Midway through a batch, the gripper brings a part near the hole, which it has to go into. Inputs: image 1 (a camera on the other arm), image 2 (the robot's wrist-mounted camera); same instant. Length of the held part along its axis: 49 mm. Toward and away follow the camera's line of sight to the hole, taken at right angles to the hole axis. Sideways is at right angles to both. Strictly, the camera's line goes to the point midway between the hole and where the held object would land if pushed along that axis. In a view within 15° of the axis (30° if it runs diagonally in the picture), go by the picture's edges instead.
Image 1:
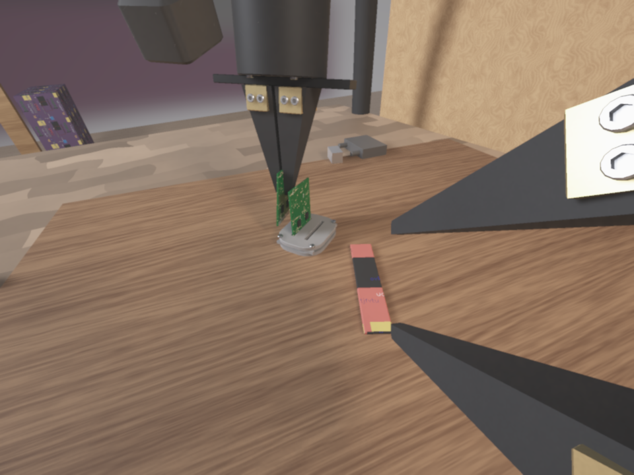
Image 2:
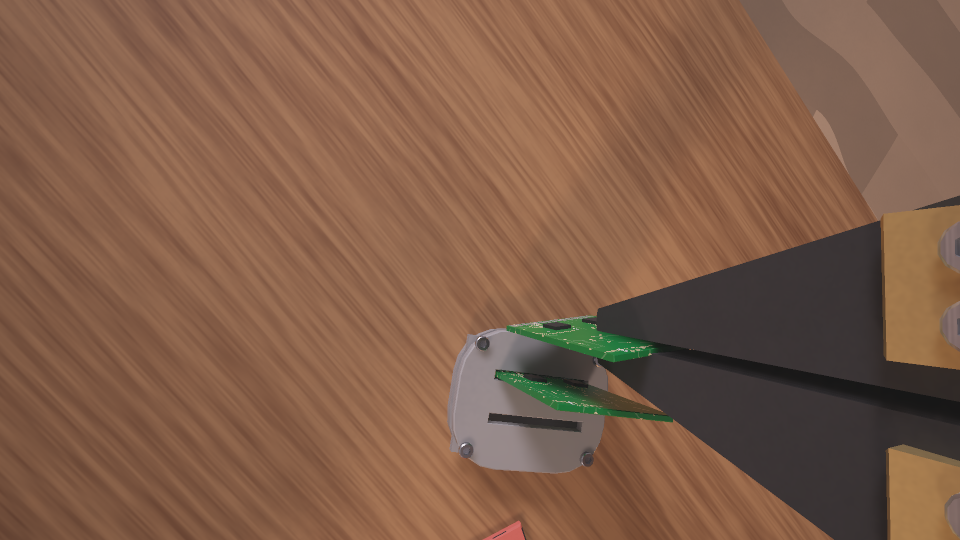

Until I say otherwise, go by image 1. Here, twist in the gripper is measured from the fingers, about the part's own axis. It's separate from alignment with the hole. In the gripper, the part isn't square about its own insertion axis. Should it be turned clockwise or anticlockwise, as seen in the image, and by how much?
clockwise, 5°
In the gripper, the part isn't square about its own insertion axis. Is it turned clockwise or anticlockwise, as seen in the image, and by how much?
anticlockwise, 5°
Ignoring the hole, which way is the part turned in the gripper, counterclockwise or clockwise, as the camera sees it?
It's turned counterclockwise in the gripper.
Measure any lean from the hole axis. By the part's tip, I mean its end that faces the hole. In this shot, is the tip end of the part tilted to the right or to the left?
It's tilted to the left.
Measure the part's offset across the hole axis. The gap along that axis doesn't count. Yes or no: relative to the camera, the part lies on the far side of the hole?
Yes
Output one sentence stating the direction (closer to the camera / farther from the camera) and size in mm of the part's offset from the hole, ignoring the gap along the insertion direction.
The part is 16.2 mm farther from the camera.
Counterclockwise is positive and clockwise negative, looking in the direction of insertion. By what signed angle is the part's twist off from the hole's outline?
+14°
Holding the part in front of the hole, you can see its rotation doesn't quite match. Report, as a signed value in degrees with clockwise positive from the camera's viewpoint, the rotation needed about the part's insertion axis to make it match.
+14 degrees
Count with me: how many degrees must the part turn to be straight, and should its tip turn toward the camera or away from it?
6 degrees, away from the camera.
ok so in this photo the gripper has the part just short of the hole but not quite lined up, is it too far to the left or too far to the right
too far to the left
